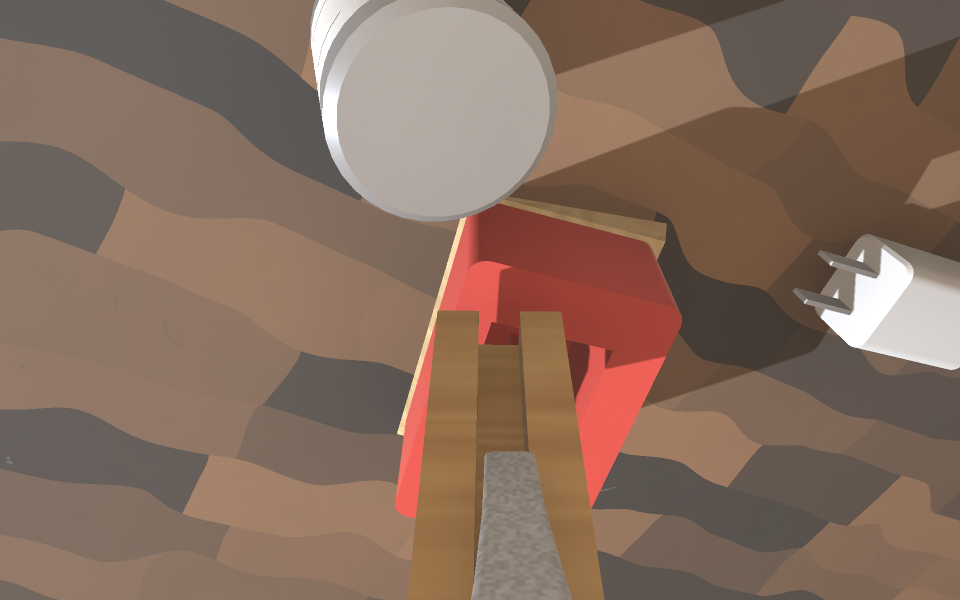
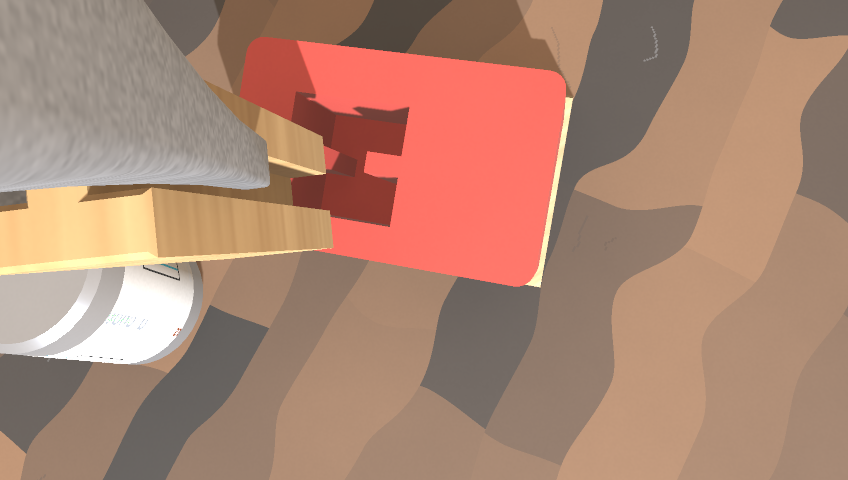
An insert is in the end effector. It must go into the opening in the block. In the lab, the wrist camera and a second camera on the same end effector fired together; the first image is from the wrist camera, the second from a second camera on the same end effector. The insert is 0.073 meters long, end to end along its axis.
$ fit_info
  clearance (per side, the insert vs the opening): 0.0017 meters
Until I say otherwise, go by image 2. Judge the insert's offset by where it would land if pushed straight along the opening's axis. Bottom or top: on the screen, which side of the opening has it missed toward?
bottom

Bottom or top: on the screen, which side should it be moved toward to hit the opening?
top

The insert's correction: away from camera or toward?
Toward the camera.

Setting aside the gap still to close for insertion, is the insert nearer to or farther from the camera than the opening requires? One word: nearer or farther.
farther

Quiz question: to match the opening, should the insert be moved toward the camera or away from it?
Toward it

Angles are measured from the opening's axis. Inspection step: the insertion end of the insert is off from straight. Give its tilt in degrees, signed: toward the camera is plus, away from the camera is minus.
-2°

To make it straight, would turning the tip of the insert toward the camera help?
Yes

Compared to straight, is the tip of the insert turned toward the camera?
No

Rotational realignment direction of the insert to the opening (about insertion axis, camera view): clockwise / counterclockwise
clockwise

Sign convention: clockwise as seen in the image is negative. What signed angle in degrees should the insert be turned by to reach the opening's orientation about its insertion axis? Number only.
-15

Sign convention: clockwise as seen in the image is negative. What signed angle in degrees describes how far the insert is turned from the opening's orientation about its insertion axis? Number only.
15
